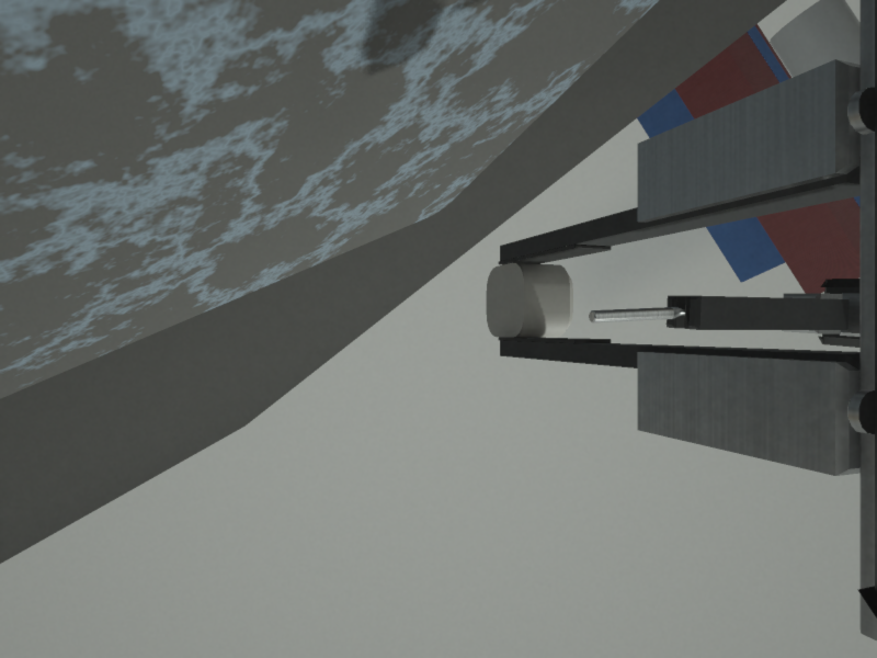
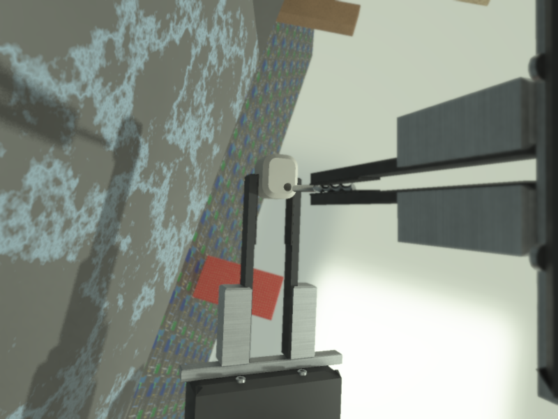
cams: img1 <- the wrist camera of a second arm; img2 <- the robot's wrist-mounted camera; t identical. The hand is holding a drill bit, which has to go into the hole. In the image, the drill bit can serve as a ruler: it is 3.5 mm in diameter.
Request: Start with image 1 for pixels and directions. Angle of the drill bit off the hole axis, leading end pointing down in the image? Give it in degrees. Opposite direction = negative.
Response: 2.7
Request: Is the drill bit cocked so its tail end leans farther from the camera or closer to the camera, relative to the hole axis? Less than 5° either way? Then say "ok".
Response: ok
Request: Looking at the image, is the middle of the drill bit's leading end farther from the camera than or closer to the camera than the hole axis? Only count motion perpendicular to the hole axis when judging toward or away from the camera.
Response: closer
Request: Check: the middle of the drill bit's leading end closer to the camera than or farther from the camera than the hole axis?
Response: closer
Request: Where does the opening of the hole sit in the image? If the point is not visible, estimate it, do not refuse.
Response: (565, 313)
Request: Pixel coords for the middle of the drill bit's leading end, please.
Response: (591, 316)
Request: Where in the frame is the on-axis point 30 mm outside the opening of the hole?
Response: (655, 314)
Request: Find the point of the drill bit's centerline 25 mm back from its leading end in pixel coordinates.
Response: (667, 313)
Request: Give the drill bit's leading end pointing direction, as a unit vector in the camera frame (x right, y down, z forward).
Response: [-0.95, 0.05, -0.30]
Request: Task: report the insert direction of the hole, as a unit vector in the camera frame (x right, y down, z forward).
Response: [-0.94, 0.00, -0.35]
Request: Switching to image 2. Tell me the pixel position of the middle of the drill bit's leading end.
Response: (295, 188)
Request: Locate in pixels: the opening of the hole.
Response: (287, 187)
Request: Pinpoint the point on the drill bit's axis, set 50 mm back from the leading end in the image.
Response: (342, 187)
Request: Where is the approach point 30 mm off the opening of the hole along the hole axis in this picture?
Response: (313, 183)
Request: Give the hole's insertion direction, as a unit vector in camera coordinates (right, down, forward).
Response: [-0.37, 0.00, 0.93]
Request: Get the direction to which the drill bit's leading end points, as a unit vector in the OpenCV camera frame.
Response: [-0.33, -0.04, 0.94]
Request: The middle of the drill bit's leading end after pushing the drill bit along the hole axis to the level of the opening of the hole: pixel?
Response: (289, 189)
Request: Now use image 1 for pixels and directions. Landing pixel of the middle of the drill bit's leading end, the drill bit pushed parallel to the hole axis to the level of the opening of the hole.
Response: (568, 316)
